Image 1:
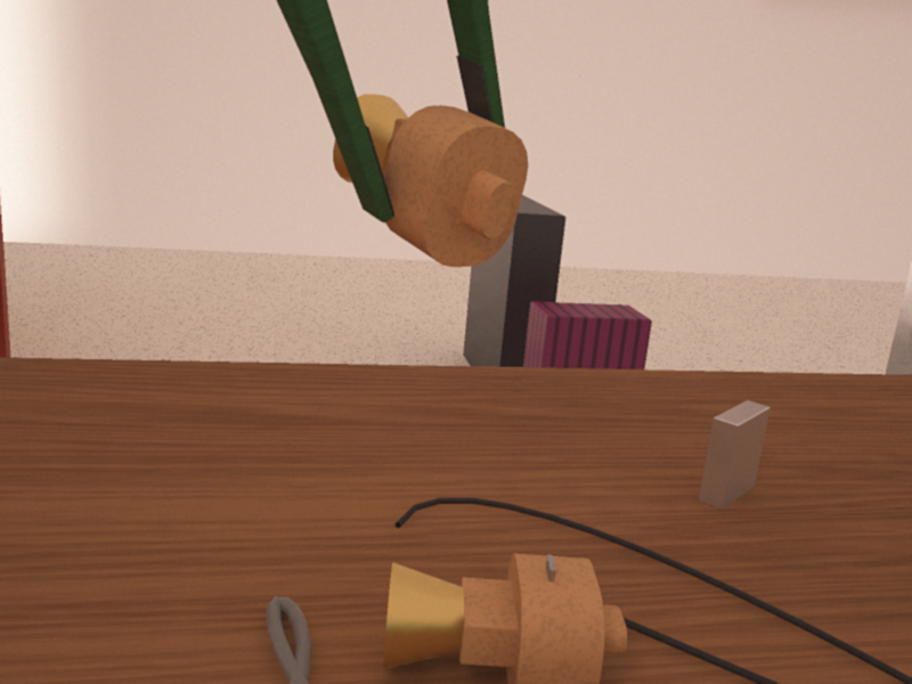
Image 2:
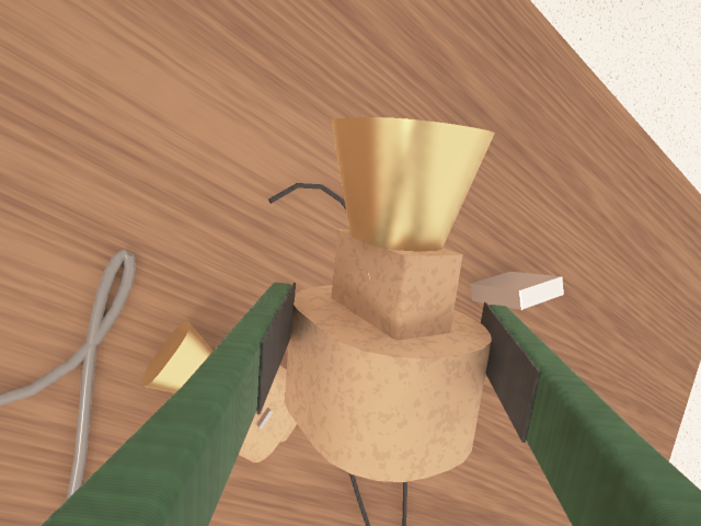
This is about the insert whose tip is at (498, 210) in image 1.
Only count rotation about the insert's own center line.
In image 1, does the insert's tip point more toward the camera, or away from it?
toward
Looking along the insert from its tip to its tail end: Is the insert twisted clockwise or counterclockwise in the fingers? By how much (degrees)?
32 deg clockwise
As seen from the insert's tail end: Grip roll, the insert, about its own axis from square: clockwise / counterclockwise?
counterclockwise
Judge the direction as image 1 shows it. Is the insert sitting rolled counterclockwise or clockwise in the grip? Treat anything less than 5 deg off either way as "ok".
clockwise
